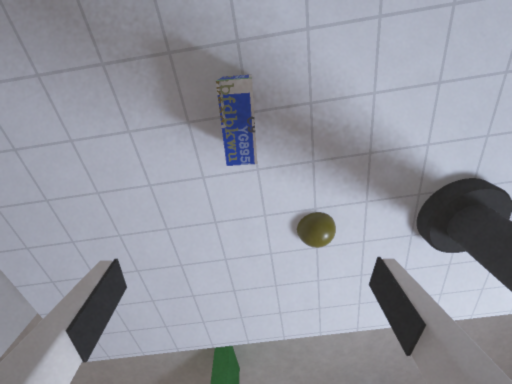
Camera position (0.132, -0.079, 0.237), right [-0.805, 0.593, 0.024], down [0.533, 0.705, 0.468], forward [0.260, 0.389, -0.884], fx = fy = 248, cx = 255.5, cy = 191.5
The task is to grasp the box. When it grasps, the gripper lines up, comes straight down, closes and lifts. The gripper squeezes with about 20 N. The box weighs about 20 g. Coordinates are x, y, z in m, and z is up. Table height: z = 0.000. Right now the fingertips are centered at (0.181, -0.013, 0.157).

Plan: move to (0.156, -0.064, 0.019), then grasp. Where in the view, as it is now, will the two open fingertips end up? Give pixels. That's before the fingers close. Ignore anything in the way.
(169, 96) and (302, 97)

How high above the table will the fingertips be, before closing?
0.019 m

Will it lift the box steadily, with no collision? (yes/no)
yes
